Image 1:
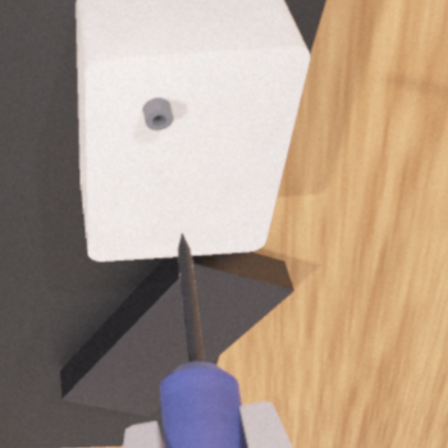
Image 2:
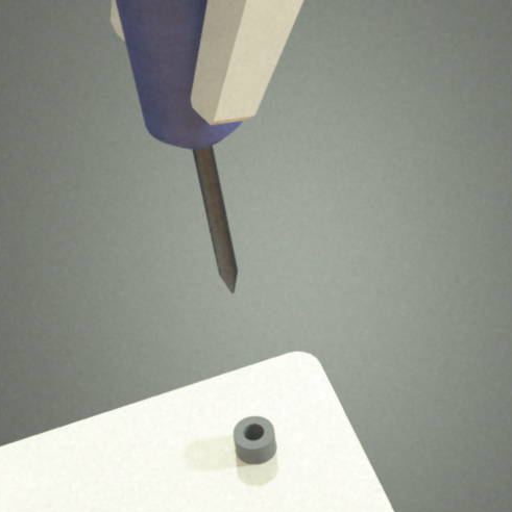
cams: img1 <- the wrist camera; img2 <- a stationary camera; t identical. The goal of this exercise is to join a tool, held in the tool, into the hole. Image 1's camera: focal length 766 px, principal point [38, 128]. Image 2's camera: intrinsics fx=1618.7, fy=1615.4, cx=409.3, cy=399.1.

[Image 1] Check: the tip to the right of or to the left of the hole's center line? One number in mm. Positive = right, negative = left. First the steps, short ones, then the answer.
Tip at [182, 232], hole at [159, 120]
Gap along the axis ≈ 26.4 mm
Pushed straight in, it lands at [157, 120]
Its miss has a component of 2.3 px left
Scale that way ≈ 5.47 px/mm
Offset = 2.3 / 5.47 = 0.4 mm
=> -0.4
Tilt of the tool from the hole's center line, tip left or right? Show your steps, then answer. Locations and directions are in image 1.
Tip at [182, 232]
30 mm back along its center line: [202, 415]
If it were straight, that would be at [222, 412]
The difference has a component of 19.9 px left
At about 7.67 px/mm, that's 19.9 / 7.67 = 2.6 mm
Its rear end leans asin(2.6 / 30) = 5° that way, so its tip points right
=> right
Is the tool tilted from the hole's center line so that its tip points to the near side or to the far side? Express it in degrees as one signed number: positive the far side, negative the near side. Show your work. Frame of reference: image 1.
Tip at [182, 232]
30 mm back along its center line: [202, 415]
If it were straight, that would be at [222, 412]
The difference has a component of 0.6 px to the far side
At about 3.44 px/mm, that's 0.6 / 3.44 = 0.2 mm
Its rear end leans asin(0.2 / 30) = 0° that way
=> 0
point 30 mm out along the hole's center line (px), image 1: [188, 251]
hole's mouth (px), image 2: [253, 432]
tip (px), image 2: [232, 292]
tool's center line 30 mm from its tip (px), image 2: [188, 82]
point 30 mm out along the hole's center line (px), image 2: [230, 274]
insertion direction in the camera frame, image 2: [0.01, 0.61, 0.79]
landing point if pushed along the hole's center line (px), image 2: [253, 429]
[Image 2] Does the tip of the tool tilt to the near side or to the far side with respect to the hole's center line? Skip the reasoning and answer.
near side
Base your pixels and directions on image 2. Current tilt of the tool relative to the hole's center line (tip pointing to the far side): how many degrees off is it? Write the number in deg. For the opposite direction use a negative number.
-4
